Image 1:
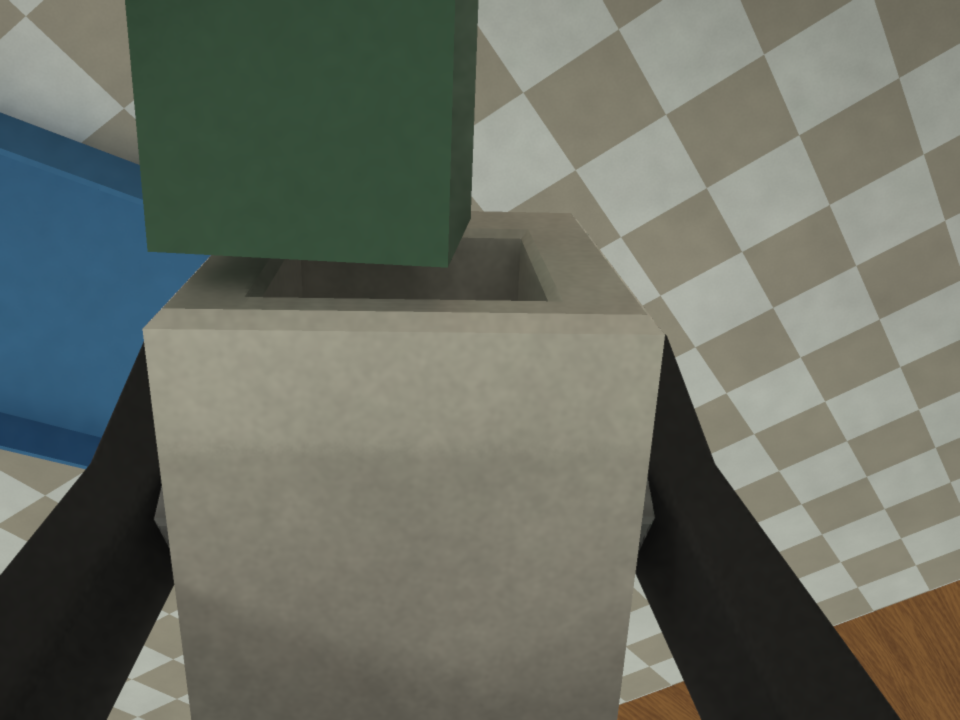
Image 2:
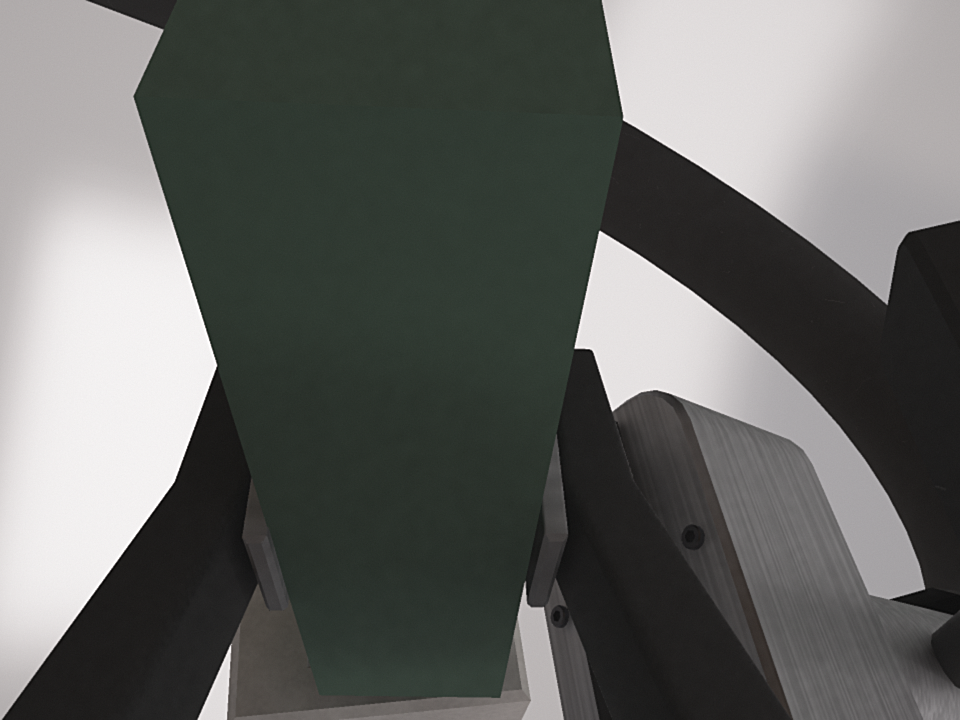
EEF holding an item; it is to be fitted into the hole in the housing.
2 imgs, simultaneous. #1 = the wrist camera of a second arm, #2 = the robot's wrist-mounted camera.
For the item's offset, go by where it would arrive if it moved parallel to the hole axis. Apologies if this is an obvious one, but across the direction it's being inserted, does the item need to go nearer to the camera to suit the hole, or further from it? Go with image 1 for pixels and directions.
further
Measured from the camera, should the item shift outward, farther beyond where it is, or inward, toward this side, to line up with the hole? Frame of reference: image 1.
Outward
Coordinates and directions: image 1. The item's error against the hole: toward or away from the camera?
Toward
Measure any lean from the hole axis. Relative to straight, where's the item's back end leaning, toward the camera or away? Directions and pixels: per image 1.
It's leaning away from the camera.
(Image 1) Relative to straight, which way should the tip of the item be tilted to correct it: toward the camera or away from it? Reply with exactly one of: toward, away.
away
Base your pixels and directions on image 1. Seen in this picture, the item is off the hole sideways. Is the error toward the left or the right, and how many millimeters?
Toward the left, 7.1 mm
